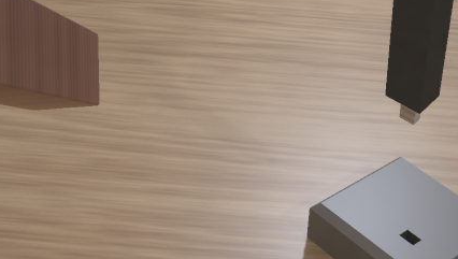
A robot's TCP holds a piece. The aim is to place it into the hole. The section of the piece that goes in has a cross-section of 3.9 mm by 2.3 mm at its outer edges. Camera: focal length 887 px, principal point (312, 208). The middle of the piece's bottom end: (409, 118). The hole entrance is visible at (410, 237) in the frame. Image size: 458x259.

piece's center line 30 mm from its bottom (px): (422, 8)
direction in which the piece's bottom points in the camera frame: [0.00, 0.64, 0.77]
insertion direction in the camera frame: [-0.07, 0.74, 0.66]

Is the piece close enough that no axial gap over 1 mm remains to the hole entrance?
no
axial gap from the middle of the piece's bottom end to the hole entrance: 31.0 mm
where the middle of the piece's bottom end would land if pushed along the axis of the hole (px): (391, 221)

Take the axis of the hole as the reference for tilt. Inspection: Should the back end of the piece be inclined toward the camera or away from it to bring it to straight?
The back end should be inclined 9° away from the camera.

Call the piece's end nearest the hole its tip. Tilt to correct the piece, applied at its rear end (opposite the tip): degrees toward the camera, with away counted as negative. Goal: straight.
-9°

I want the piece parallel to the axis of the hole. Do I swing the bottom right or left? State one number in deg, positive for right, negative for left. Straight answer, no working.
-2

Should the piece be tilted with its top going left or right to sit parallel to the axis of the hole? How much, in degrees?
right, 2°

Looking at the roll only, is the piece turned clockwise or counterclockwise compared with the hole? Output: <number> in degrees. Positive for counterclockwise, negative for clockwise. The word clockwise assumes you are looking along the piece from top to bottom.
8

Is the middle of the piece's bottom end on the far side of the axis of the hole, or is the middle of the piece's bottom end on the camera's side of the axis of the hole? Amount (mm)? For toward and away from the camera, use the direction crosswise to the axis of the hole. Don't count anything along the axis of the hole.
far side, 4.5 mm

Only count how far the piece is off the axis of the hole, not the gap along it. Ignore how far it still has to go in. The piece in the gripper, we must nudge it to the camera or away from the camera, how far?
To the camera, 4.5 mm.

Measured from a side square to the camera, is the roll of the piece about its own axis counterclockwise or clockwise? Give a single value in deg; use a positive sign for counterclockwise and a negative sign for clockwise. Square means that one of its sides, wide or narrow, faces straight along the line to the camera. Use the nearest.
-31

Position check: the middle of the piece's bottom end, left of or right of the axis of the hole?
left

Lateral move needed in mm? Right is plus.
5.2 mm
